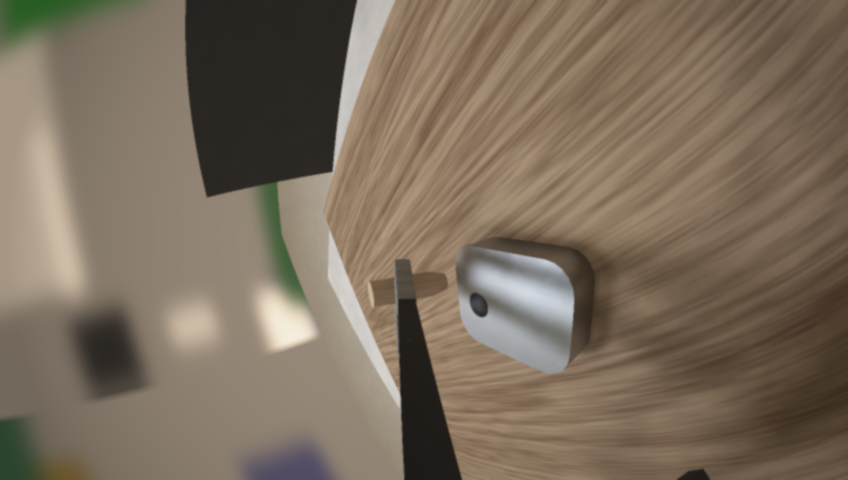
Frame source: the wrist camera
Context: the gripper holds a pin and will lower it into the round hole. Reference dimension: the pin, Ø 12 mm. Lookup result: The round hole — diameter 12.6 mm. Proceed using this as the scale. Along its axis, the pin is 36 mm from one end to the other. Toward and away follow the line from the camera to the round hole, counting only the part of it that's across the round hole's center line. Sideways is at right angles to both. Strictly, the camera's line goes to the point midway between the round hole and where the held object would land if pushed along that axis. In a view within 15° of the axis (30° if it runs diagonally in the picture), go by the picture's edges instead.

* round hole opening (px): (478,305)
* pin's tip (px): (444,281)
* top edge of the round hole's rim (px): (473,293)
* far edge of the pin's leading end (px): (441,283)
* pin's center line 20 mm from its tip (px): (405,288)
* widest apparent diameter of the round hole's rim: 27 px
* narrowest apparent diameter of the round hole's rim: 16 px
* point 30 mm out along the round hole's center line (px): (426,330)
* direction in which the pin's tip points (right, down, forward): [0.93, -0.12, 0.36]
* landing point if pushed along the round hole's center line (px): (453,277)
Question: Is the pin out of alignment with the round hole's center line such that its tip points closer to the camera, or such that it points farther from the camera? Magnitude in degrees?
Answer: 9° closer
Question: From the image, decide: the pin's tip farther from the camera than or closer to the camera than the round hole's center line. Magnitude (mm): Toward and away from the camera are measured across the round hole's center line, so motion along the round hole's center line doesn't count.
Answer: 9.6 mm farther
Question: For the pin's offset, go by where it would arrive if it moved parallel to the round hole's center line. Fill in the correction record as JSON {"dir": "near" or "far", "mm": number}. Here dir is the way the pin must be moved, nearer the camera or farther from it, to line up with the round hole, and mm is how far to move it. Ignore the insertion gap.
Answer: {"dir": "near", "mm": 9.6}
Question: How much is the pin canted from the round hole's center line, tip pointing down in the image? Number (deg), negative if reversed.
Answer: 11
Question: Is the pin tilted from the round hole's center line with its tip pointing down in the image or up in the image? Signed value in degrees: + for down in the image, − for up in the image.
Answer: 11
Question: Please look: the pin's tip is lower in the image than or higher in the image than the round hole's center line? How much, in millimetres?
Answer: 17.3 mm higher
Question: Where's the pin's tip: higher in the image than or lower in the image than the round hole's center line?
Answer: higher
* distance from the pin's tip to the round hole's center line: 19.7 mm
